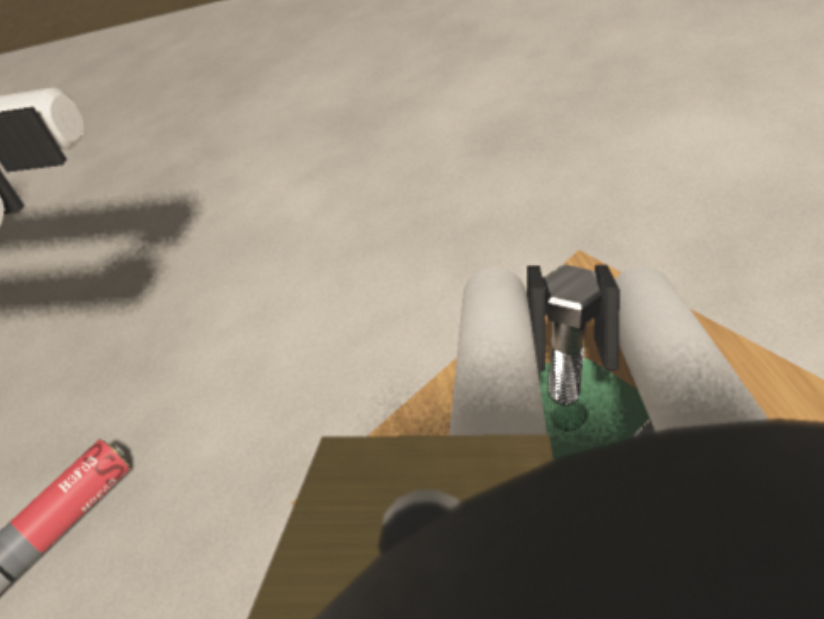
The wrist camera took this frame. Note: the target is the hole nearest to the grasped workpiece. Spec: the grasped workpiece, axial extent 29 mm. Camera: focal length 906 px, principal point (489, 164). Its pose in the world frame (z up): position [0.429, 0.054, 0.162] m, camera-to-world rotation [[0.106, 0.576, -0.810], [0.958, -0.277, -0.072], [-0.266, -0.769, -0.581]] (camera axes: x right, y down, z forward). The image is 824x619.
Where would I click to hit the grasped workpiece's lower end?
(564, 391)
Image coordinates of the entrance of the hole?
(569, 414)
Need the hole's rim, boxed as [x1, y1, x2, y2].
[551, 399, 586, 429]
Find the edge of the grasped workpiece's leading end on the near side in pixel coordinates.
(568, 404)
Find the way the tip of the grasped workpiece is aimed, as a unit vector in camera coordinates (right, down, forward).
[0.01, 0.78, 0.62]
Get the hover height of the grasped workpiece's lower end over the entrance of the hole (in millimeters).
3.0 mm
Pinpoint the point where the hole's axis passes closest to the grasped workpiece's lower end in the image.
(565, 404)
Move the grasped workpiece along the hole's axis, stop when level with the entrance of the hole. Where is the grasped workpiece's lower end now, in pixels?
(568, 401)
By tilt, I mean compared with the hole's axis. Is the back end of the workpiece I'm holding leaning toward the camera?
Yes.
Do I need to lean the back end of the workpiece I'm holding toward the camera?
No.
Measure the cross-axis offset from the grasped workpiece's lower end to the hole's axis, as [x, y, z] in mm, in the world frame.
[2.9, -0.3, 0.0]
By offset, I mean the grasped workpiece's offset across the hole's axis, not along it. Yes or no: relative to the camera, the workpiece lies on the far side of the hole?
Yes
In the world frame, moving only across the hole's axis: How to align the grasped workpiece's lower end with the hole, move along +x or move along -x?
+x
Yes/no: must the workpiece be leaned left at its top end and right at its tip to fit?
yes
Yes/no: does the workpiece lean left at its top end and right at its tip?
no
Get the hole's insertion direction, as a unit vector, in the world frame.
[0.00, 0.00, -1.00]
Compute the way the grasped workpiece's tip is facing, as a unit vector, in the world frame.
[-0.05, -0.25, -0.97]
